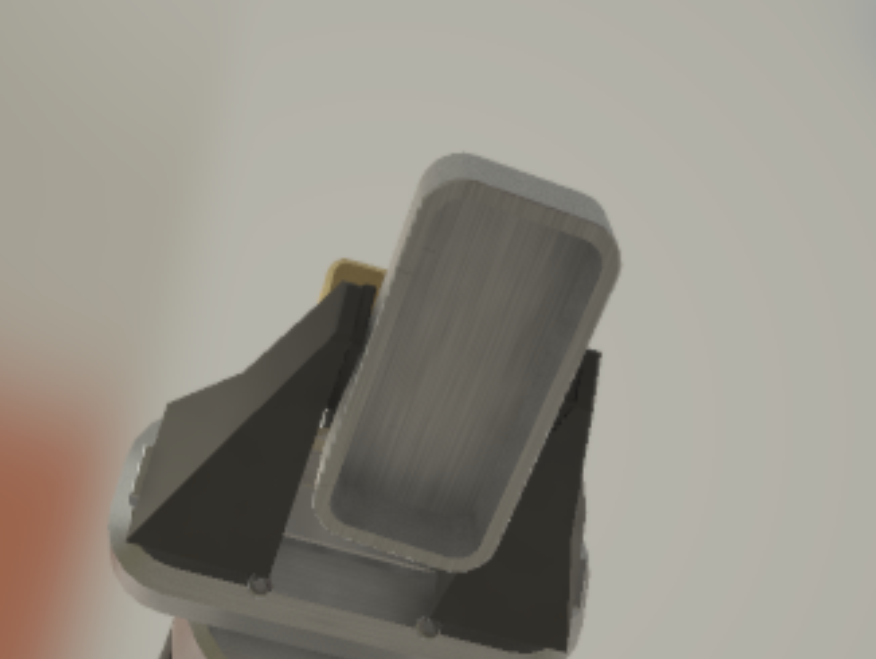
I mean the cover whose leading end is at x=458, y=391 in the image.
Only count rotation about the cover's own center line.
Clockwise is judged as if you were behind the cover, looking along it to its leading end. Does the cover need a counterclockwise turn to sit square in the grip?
No

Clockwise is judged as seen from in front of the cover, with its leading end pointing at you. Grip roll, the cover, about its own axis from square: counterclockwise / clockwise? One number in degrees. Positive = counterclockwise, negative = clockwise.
-3

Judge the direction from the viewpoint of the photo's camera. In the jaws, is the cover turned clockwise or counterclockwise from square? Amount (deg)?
Clockwise, 3°

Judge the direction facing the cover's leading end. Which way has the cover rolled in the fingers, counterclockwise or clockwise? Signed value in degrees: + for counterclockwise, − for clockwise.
-3
